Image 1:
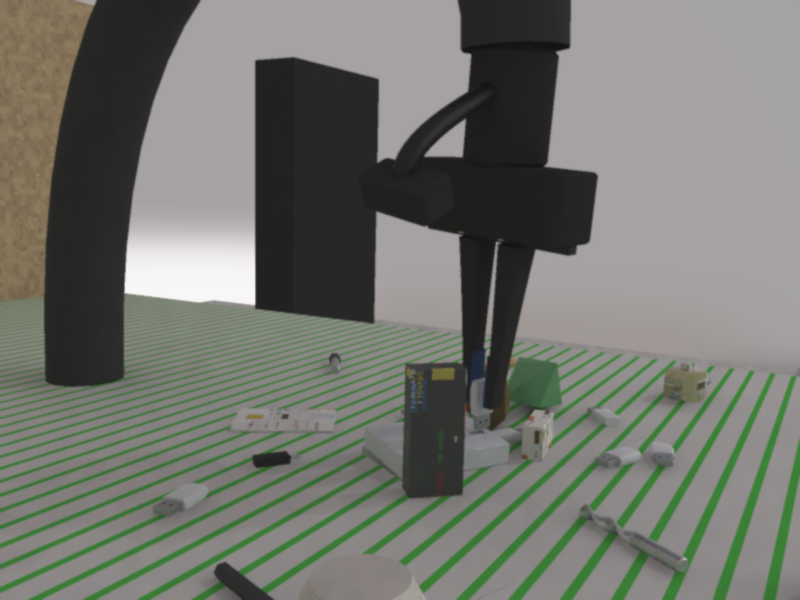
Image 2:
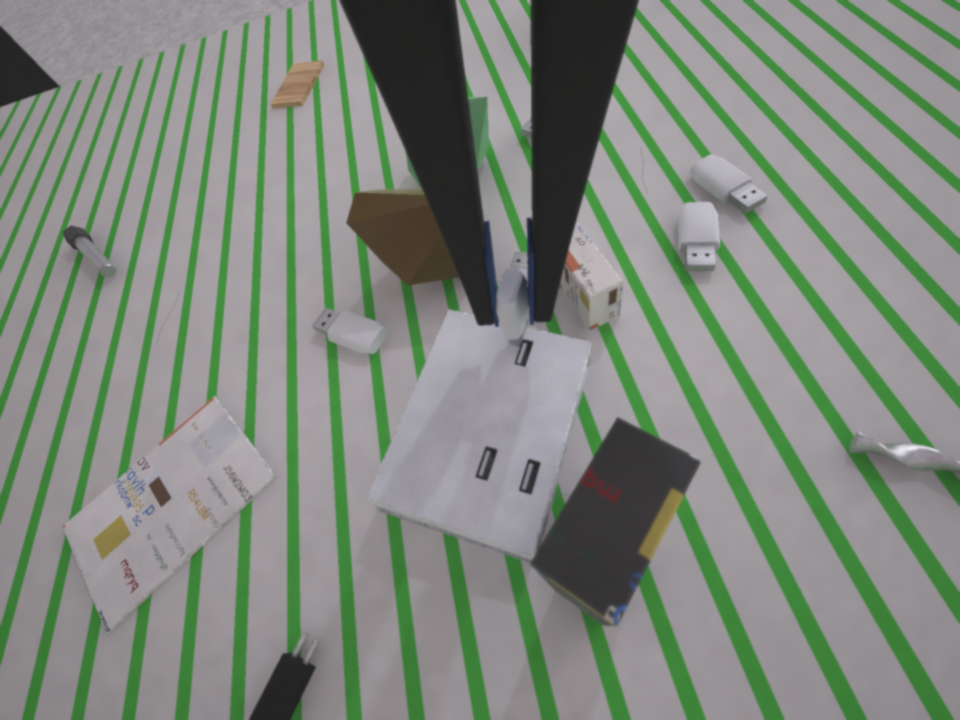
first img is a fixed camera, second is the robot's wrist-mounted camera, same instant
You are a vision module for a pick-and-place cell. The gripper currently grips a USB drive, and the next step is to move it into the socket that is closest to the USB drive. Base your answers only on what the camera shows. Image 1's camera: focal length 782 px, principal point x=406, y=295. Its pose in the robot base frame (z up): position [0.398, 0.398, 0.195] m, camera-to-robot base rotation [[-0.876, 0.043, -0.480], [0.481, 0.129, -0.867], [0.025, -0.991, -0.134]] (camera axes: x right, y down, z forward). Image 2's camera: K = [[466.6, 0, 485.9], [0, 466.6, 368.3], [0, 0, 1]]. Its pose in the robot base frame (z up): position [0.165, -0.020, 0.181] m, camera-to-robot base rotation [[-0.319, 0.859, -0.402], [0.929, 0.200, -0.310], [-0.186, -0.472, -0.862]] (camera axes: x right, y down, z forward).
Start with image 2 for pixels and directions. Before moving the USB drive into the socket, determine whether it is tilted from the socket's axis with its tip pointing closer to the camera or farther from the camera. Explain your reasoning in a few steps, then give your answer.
If it were straight, the USB drive would be seen about 31° from end-on
It's seen about 26° from end-on
Its back end leans 31 - 26 = 5° closer to the camera, so its tip points farther from the camera
Answer: farther

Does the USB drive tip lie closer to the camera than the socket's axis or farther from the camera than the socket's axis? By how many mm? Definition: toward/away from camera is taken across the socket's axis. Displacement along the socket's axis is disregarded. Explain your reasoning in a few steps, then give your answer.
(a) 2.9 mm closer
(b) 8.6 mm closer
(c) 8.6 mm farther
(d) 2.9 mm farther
Image 2: tip at x=518, y=333, socket at x=524, y=352
Image 1: tip at x=481, y=427, socket at x=476, y=432
Let g be the gap along the axis, d the offset away from image 2's camera, and s the offset to the right in image 2
s ≈ -1.5 mm
In image 2 it looks 8.2 mm out along the axis: 0.48 g + 0.88 d + 0.01 s = 8.2
In image 1 it looks 4.3 mm out along the axis: 0.93 g + 0.31 d - 0.21 s = 4.3
Solving: g = 1.4 mm, d = 8.6 mm
Answer: c

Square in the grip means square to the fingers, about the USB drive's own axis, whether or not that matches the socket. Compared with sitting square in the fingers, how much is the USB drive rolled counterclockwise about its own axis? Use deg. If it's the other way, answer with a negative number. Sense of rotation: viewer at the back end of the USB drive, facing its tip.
-19

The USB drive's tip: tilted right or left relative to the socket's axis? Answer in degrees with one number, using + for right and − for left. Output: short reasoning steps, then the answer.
Tip at x=518, y=333
30 mm back along its center line: x=511, y=296
If it were straight, that would be at x=515, y=289
The difference has a component of 4.2 px left
At about 2.82 px/mm, that's 4.2 / 2.82 = 1.5 mm
Its back end leans asin(1.5 / 30) = 3° that way, so its tip points right
Answer: 3

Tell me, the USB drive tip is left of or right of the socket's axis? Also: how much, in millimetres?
left, 1.5 mm
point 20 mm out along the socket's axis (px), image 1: x=479, y=407
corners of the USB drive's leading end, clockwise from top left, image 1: x=473, y=428, x=486, y=424, x=490, y=426, x=476, y=430
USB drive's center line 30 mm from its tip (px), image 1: x=481, y=389
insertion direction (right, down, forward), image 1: [-0.07, 0.97, 0.21]
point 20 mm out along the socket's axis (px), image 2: x=522, y=326
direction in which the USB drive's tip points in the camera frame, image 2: [0.15, 0.36, 0.92]
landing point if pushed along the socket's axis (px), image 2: x=519, y=335
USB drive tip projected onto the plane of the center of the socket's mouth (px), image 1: x=481, y=429

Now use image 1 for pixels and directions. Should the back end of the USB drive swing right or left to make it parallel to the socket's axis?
right

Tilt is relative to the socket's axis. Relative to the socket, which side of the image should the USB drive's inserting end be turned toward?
Left

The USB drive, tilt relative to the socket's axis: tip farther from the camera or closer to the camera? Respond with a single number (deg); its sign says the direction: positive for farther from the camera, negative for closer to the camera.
3

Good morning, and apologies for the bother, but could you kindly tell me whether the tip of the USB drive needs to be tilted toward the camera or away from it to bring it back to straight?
Toward
